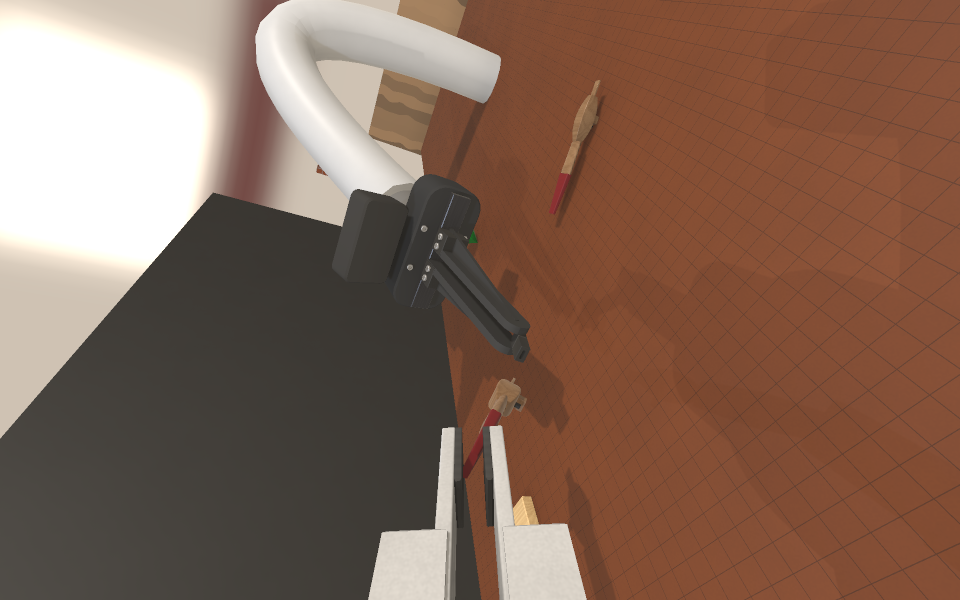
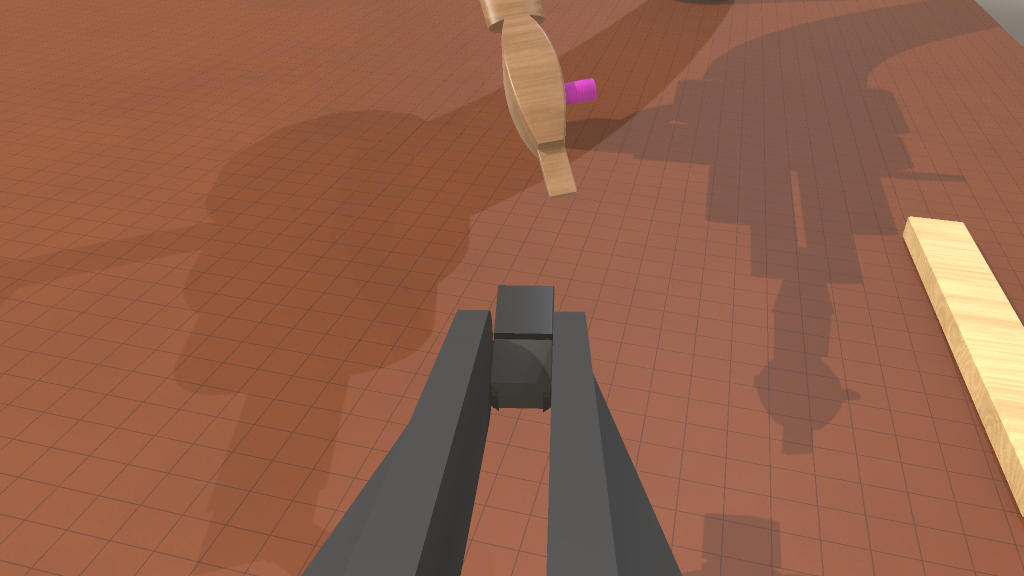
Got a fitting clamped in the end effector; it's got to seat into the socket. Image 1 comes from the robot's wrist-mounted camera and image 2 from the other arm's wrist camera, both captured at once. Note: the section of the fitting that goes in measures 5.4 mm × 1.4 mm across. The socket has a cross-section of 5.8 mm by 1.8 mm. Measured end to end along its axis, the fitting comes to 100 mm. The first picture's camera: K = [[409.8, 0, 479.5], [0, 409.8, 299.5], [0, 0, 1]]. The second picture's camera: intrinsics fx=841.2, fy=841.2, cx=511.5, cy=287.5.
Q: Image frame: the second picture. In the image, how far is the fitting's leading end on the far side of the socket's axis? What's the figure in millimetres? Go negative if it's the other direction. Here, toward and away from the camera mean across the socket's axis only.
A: -6.0
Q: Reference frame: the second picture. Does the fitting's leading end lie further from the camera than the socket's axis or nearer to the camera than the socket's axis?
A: nearer
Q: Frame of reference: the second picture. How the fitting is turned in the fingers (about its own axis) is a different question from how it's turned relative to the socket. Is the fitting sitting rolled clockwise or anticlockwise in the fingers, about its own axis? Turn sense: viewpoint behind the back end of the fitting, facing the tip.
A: clockwise
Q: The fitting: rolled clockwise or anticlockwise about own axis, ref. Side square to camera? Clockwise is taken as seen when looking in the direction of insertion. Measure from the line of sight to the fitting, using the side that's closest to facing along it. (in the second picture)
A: anticlockwise
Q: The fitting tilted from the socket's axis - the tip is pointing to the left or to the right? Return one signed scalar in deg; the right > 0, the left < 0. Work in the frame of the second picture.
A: 14
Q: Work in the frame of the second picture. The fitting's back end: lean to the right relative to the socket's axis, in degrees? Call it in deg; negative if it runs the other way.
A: -14
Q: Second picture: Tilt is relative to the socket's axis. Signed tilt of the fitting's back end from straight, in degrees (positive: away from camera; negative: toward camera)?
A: -21°
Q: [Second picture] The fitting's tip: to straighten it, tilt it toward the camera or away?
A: Toward, by 21°.
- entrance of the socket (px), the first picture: [522, 354]
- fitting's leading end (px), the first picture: [512, 382]
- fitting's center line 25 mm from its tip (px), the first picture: [505, 395]
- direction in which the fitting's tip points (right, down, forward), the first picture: [0.20, -0.03, 0.98]
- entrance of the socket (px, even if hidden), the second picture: [526, 296]
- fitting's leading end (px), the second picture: [563, 195]
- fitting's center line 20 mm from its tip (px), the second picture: [540, 113]
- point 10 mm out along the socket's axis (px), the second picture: [528, 258]
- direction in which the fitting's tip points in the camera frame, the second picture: [0.20, 0.88, -0.44]
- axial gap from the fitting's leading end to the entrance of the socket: 21.5 mm
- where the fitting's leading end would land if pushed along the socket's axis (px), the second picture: [563, 271]
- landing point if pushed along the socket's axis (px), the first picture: [508, 360]
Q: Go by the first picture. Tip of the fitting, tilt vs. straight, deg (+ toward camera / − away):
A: -23°
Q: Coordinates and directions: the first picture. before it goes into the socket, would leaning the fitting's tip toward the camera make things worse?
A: no
